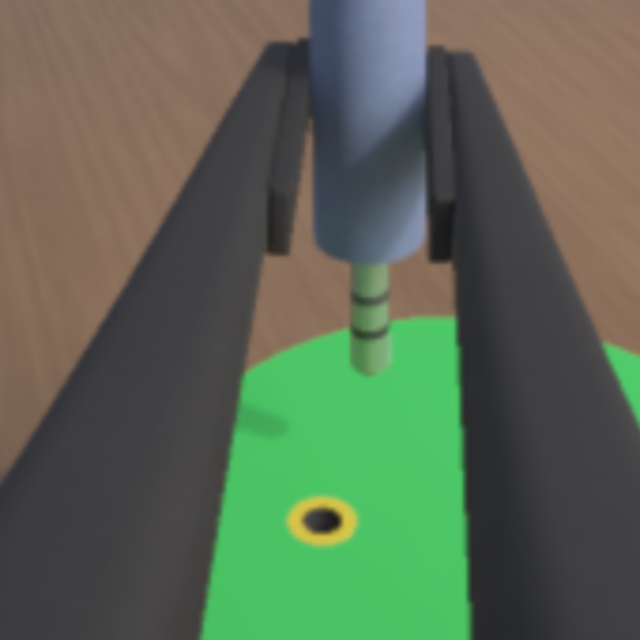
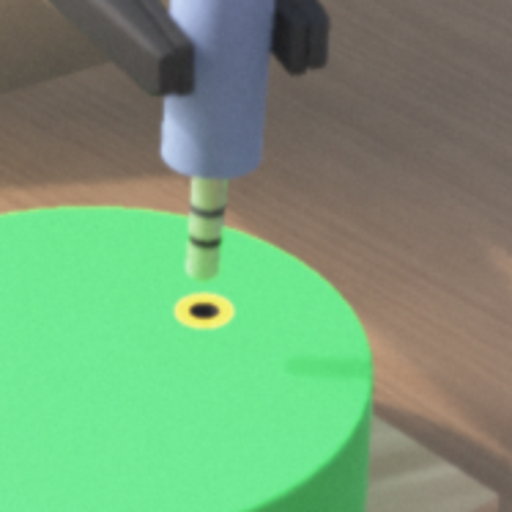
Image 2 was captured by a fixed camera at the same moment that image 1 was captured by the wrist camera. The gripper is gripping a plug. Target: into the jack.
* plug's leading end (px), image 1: [369, 368]
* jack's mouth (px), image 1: [322, 521]
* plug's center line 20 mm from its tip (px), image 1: [368, 174]
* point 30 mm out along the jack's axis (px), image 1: [338, 218]
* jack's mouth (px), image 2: [204, 311]
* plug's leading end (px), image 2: [202, 275]
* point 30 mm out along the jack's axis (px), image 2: [208, 64]
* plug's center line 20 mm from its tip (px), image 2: [215, 101]
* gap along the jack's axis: 10.3 mm
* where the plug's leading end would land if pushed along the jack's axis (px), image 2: [201, 358]
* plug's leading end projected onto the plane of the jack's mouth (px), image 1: [363, 463]
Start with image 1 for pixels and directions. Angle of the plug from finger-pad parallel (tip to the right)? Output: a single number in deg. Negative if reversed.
3.4
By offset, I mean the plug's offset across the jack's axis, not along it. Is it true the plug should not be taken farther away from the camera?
Yes
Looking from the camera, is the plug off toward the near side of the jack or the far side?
Far side
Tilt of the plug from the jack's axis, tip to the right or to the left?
right
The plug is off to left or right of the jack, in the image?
Right
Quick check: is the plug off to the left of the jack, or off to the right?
It's off to the right.
